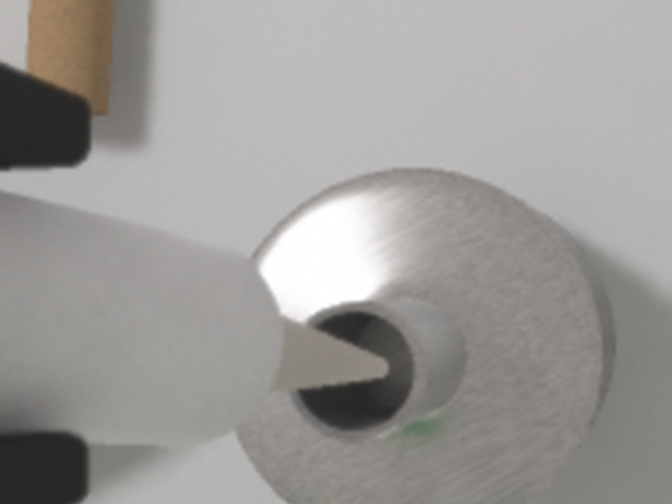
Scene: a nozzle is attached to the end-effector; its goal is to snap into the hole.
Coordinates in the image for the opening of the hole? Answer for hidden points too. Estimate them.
[354, 371]
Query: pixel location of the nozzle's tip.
[379, 368]
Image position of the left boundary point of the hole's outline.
[294, 371]
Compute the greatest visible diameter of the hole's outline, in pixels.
121
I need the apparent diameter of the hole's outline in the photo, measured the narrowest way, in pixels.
118
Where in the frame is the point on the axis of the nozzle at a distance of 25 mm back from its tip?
[269, 353]
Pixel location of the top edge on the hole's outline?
[355, 311]
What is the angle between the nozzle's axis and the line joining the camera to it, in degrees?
24.2
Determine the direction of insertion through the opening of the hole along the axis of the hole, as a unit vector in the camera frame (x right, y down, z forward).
[-0.05, 0.06, 1.00]
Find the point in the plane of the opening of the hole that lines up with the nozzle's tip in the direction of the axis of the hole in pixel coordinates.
[388, 365]
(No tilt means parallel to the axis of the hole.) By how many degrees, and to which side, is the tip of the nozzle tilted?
15.2° to the right
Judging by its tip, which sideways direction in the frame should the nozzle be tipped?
Left
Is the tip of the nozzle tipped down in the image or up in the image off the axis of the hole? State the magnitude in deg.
5.5° down
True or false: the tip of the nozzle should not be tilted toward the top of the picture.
False
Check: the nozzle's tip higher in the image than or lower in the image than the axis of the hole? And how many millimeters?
1 mm higher
